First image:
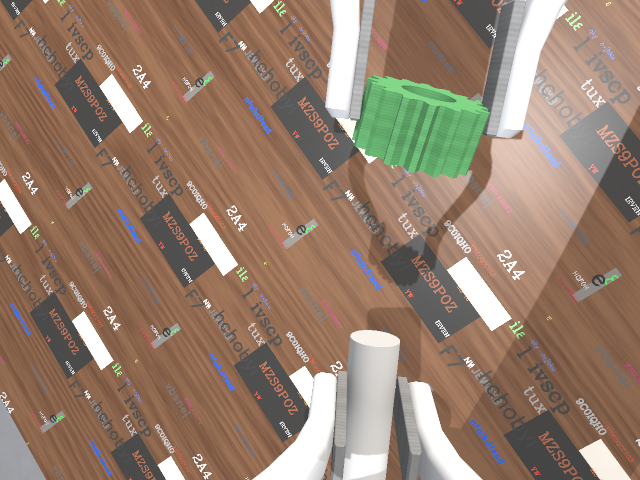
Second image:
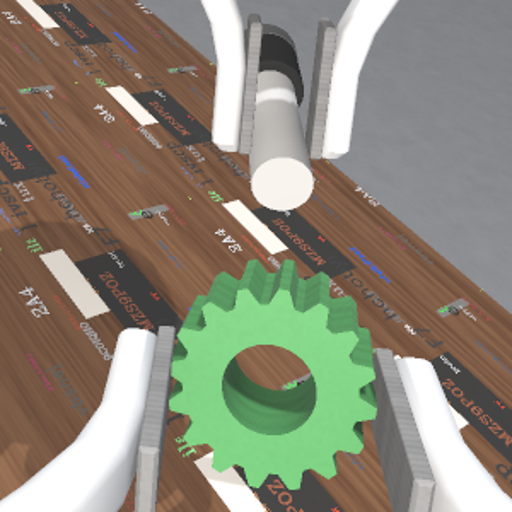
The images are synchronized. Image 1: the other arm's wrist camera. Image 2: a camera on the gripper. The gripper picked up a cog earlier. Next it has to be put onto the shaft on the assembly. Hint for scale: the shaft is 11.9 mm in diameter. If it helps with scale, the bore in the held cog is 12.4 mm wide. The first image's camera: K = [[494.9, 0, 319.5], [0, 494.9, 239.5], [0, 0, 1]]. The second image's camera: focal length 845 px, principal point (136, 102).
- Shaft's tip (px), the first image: (375, 338)
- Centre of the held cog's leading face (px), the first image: (409, 153)
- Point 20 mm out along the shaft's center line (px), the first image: (383, 256)
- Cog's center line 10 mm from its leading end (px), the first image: (423, 111)
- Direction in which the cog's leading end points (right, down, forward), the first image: [-0.22, 0.86, 0.45]
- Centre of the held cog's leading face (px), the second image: (275, 349)
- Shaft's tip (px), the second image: (282, 184)
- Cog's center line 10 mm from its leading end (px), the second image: (270, 377)
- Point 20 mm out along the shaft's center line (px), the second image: (291, 244)
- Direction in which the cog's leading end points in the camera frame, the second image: [0.23, -0.10, 0.97]
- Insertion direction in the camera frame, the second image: [0.08, -0.43, 0.90]
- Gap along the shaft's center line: 44.0 mm
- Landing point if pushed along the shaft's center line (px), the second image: (260, 193)
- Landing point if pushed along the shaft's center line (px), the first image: (390, 336)

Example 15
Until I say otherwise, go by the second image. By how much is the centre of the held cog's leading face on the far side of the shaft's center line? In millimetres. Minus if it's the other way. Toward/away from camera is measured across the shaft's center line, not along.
1.6

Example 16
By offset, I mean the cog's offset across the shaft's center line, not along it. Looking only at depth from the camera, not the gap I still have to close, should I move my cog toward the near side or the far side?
Toward the near side.

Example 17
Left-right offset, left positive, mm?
4.4 mm

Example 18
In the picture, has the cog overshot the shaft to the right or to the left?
It has overshot to the left.

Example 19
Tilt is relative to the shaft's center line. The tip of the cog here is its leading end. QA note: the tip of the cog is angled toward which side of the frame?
Right

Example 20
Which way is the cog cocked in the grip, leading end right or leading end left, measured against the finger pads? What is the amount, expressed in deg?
Right, 7°

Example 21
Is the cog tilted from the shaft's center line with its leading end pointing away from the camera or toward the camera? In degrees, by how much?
Away, 20°

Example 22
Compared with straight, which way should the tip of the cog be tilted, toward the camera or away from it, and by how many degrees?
Toward the camera, 20°

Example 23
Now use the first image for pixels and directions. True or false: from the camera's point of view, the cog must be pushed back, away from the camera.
False

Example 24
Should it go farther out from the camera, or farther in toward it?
Farther in toward the camera, 2.9 mm.
